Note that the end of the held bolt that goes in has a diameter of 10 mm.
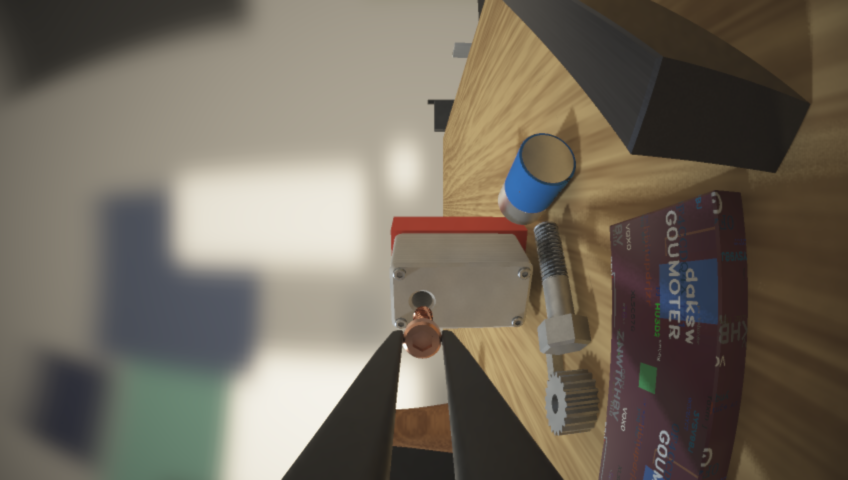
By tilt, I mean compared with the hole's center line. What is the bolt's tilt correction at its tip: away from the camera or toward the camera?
The tip needs 22° toward the camera.
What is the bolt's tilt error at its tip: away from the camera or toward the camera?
The tip is off by 22° away from the camera.
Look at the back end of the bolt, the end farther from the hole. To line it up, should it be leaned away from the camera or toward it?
Away
